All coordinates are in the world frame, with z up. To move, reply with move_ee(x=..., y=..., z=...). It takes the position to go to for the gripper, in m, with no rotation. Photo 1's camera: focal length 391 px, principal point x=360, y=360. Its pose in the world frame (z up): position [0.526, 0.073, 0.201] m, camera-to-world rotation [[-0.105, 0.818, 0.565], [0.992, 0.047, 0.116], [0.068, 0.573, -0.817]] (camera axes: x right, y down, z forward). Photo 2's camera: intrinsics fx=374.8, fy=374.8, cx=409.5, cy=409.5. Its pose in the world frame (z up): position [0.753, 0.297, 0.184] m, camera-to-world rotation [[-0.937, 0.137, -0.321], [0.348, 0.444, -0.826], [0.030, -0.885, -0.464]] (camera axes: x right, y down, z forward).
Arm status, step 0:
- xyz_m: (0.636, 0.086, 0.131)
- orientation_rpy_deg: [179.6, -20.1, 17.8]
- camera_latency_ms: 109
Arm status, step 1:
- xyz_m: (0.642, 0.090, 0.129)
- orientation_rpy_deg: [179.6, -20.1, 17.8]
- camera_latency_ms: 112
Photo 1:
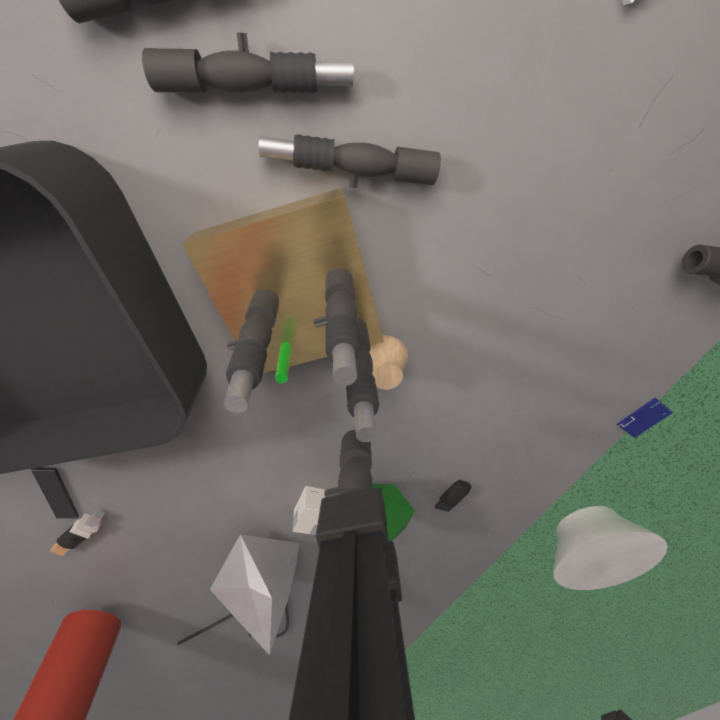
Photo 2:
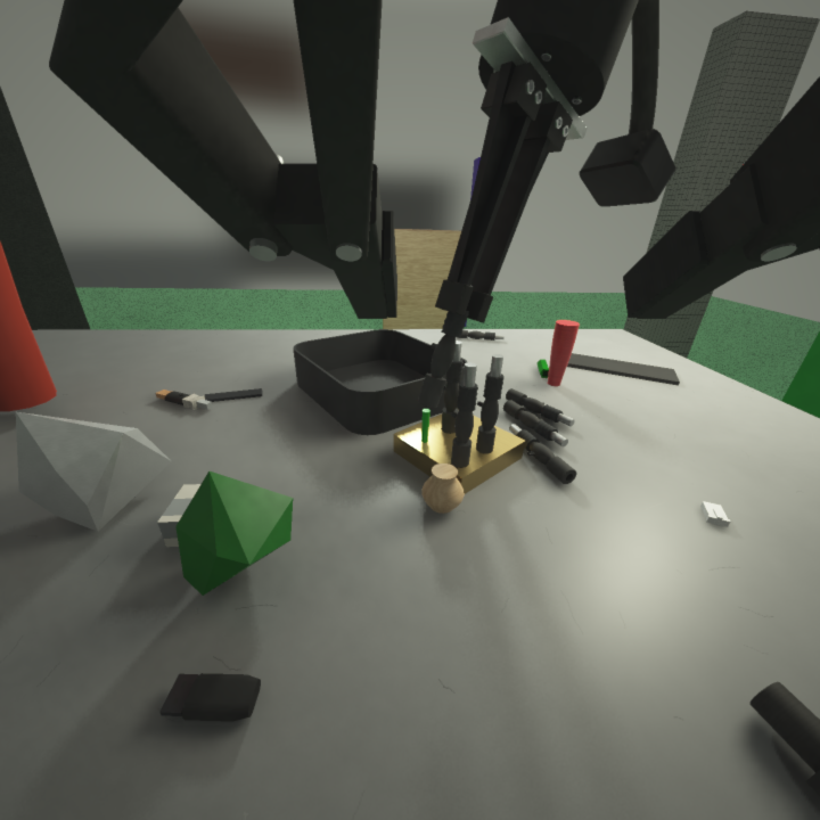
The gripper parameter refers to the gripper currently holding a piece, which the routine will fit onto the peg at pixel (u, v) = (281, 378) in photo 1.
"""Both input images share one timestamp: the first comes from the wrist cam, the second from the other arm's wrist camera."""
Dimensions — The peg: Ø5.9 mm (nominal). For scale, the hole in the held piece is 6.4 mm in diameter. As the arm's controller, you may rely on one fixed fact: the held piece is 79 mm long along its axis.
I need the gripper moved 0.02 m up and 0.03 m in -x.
move_ee(x=0.612, y=0.090, z=0.149)
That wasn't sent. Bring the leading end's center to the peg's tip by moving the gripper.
move_ee(x=0.626, y=0.053, z=0.103)
